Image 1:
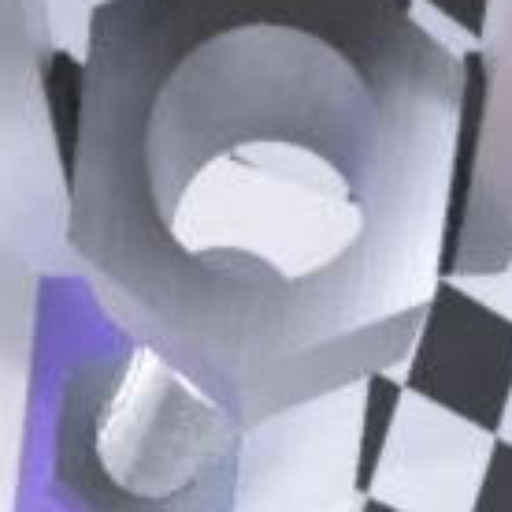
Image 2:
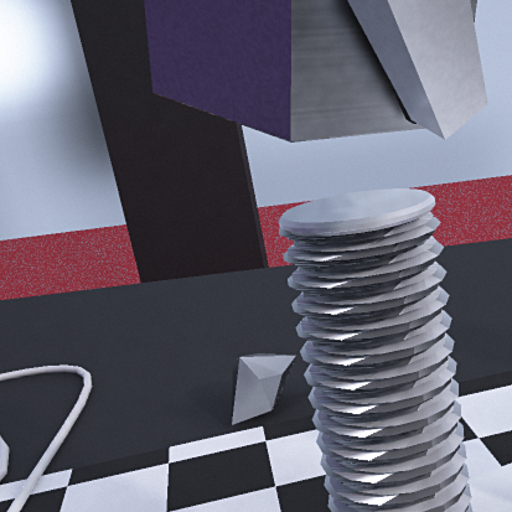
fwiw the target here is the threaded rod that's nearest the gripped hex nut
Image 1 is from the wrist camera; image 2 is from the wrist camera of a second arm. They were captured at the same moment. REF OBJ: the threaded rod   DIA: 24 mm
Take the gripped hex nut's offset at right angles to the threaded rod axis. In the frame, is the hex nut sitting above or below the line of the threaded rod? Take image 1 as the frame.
Above
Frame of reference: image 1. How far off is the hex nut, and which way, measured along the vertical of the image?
3 mm toward the top
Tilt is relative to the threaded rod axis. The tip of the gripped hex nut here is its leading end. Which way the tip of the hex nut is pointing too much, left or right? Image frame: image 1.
It points too much to the right.
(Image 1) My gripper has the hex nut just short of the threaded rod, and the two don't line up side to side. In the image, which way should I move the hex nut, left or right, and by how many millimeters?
Right, 1 mm
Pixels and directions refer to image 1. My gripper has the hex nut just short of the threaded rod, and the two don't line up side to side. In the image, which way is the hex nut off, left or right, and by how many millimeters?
Left, 1 mm
